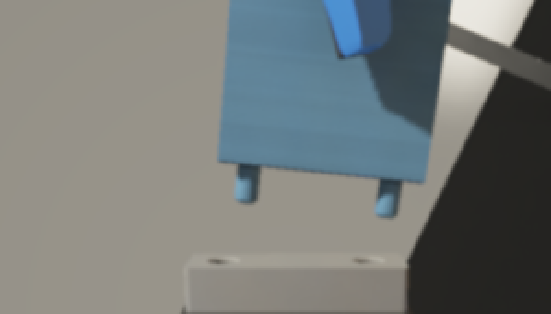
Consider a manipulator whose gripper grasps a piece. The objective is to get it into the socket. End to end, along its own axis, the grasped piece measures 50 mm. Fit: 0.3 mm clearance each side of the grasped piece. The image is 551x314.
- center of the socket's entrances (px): [296, 260]
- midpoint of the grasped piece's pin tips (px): [316, 209]
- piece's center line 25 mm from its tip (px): [332, 66]
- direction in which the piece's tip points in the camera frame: [-0.10, 0.95, 0.29]
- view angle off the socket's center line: 78 deg
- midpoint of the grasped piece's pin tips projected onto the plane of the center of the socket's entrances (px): [315, 252]
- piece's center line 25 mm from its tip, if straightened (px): [317, 65]
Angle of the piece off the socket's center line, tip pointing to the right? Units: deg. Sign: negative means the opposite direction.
-6
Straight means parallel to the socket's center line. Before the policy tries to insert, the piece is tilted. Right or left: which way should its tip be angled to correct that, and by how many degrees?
Right, 6 degrees
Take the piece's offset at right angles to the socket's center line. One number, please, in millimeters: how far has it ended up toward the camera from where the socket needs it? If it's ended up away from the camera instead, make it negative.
-7 mm
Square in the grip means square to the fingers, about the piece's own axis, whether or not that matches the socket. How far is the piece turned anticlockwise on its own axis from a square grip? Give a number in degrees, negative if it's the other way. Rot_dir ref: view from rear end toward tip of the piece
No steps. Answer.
-27
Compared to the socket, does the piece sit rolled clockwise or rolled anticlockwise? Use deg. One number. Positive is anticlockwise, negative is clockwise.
1
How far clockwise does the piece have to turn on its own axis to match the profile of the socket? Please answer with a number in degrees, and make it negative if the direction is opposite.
1
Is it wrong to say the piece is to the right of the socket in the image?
No
